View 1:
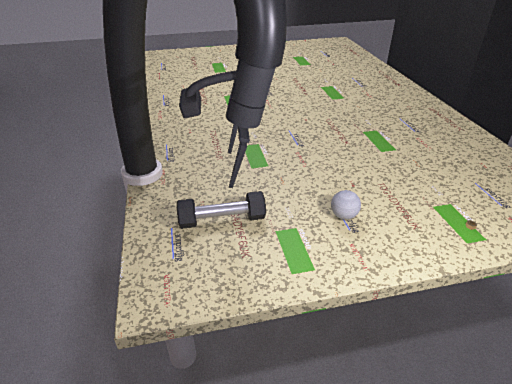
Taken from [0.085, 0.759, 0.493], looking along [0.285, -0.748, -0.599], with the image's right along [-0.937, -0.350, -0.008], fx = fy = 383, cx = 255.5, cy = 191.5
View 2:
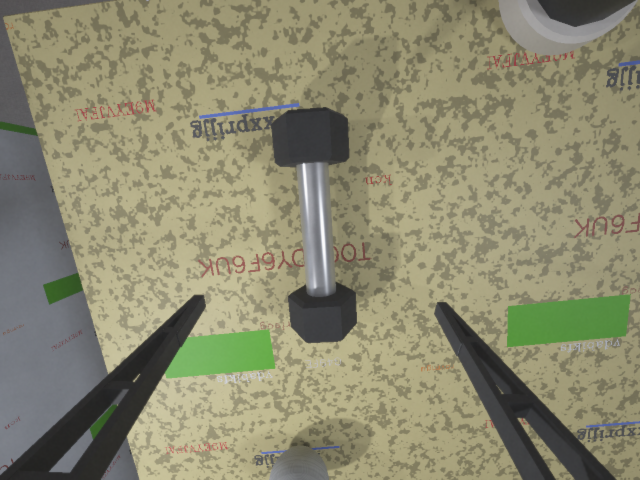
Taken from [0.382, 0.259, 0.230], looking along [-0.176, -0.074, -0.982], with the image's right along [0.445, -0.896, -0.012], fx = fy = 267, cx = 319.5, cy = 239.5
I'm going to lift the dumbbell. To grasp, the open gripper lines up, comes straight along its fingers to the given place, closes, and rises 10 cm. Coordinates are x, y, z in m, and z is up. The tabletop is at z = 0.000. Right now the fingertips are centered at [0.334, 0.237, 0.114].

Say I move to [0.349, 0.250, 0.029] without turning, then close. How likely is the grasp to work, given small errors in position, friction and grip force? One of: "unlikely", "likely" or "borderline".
borderline

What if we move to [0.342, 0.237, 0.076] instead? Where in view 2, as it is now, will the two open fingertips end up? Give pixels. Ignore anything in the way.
[238, 262] and [416, 267]

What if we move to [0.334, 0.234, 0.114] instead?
[212, 303] and [441, 310]
